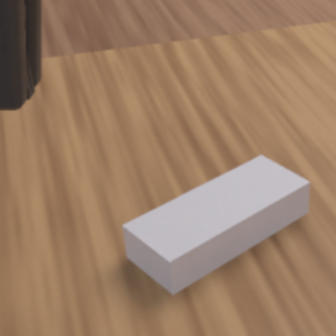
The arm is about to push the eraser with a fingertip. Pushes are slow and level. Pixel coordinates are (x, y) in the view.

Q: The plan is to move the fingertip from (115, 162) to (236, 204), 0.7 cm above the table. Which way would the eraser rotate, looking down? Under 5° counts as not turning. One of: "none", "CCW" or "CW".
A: CW
